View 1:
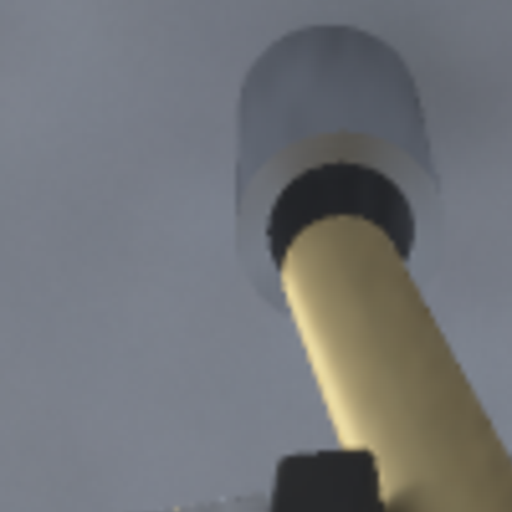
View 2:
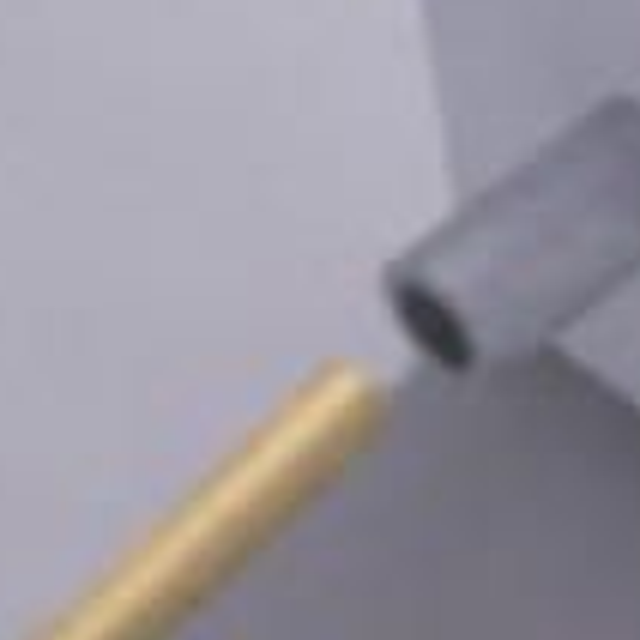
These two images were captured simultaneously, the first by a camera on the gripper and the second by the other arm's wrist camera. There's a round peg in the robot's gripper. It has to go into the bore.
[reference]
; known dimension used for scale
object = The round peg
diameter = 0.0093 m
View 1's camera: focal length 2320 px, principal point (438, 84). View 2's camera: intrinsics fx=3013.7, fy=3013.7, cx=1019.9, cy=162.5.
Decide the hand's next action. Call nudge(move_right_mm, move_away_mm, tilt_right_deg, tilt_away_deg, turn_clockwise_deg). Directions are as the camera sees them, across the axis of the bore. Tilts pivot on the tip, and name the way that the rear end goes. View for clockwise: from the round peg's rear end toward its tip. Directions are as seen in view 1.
nudge(0.3, 0.8, -6, 3, 0)

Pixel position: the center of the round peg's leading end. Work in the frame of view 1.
(341, 273)

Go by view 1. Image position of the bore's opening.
(341, 232)

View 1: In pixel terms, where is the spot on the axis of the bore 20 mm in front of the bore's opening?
(350, 325)

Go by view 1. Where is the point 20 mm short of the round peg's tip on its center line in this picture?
(380, 358)

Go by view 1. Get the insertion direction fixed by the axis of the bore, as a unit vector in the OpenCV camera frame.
[-0.07, -0.29, 0.95]

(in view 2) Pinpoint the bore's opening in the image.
(435, 328)

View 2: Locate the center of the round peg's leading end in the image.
(360, 391)

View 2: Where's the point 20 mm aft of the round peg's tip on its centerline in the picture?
(222, 523)

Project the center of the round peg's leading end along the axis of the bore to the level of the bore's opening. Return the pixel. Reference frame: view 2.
(440, 330)

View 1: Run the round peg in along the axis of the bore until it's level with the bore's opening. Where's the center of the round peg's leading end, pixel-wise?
(336, 223)
